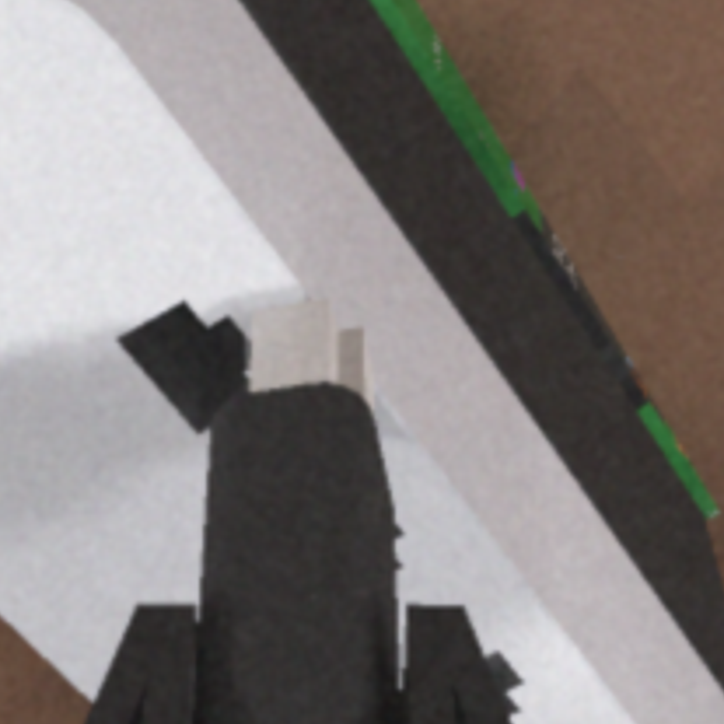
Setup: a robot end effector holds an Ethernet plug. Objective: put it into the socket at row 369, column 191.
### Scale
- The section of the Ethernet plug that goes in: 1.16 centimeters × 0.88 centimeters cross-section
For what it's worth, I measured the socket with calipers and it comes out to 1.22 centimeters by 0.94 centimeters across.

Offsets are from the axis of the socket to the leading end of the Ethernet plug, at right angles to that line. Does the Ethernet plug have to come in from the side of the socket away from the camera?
No

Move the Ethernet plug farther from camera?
Yes

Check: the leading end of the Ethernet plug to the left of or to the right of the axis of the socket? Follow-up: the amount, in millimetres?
Right, 9.8 mm

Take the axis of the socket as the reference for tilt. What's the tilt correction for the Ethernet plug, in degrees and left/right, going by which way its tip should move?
2° left

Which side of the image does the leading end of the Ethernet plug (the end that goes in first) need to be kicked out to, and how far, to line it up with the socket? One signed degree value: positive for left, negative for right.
2°

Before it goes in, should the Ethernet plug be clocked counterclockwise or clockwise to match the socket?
counterclockwise

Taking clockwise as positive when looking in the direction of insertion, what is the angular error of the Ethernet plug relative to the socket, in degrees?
21°
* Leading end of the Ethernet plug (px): [305, 358]
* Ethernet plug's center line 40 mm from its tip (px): [301, 688]

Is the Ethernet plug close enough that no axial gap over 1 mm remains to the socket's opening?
Yes
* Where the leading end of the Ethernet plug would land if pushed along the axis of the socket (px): [305, 356]
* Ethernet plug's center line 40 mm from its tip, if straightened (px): [323, 684]
